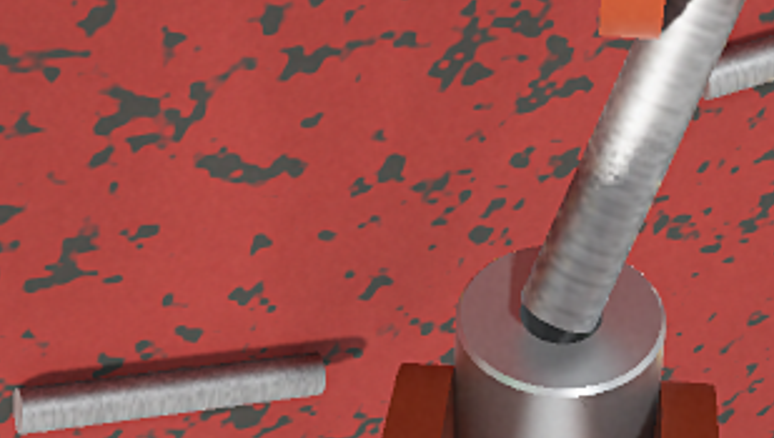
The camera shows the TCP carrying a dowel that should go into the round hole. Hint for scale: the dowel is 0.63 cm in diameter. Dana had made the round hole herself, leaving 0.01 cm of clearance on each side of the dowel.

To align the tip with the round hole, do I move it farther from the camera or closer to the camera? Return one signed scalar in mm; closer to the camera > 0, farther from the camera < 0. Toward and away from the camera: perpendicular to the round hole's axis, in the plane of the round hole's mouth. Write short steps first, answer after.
Tip at [557, 310], round hole at [561, 313]
Gap along the axis ≈ 1.6 mm
Pushed straight in, it lands at [557, 325]
Its miss has a component of 11.9 px closer to the camera
Scale that way ≈ 9.17 px/mm
Offset = 11.9 / 9.17 = 1.3 mm
Answer: -1.3

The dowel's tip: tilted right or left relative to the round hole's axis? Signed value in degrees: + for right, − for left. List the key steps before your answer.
Tip at [557, 310]
20 mm back along its center line: [660, 83]
If it were straight, that would be at [569, 108]
The difference has a component of 92.6 px right
At about 13.76 px/mm, that's 92.6 / 13.76 = 6.7 mm
Its back end leans asin(6.7 / 20) = 20° that way, so its tip points left
Answer: -20

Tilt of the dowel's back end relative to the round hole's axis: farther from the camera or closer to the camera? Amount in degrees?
Farther, 21°

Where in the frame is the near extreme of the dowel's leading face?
[561, 329]

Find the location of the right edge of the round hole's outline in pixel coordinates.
[602, 315]

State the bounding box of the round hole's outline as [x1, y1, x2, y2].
[519, 284, 602, 343]

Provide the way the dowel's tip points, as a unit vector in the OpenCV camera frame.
[-0.39, 0.89, 0.25]
